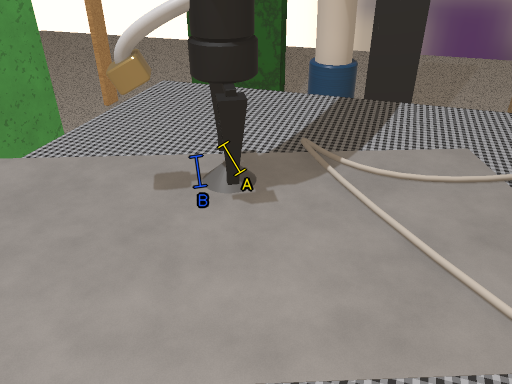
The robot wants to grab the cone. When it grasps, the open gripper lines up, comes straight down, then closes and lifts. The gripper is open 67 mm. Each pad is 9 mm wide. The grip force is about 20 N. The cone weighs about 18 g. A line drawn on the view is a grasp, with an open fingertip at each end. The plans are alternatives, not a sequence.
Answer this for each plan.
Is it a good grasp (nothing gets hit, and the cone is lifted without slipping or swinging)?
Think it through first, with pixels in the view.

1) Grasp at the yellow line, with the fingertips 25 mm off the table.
Open fingertips: (223, 144) and (240, 172)
Way in: clear.
Between the pads: nothing. They close 3 mm short of it.
Answer: No

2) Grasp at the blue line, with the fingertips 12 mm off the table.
Open fingertips: (196, 156) and (200, 186)
Way in: clear.
Between the pads: nothing. They close 11 mm short of it.
Answer: No
